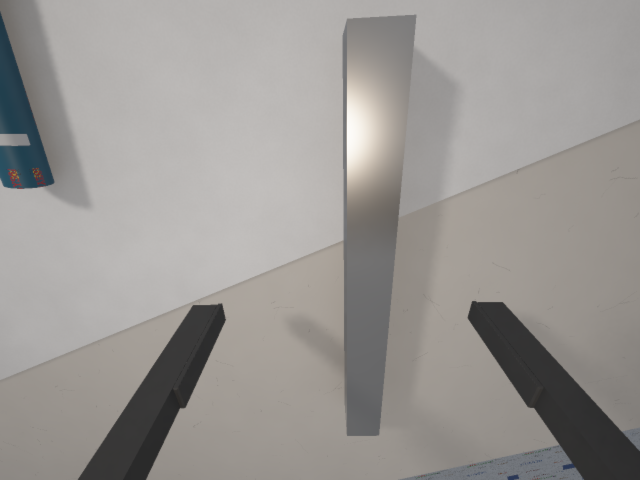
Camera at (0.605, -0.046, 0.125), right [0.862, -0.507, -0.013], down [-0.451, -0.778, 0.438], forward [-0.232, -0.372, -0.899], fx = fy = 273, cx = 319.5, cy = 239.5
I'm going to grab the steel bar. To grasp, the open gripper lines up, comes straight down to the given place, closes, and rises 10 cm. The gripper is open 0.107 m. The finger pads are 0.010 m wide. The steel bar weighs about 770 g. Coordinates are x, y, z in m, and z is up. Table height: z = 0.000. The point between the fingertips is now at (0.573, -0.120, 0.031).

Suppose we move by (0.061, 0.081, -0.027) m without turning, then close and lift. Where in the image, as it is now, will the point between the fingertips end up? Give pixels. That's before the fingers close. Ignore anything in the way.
(383, 42)

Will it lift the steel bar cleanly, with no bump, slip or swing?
No.

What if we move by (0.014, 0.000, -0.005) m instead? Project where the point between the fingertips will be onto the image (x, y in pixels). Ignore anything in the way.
(372, 290)

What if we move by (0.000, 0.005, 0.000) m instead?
(339, 301)

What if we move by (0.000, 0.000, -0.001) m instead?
(345, 308)

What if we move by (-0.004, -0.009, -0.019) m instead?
(343, 300)

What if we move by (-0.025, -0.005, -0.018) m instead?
(305, 313)

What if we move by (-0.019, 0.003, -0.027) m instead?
(308, 286)
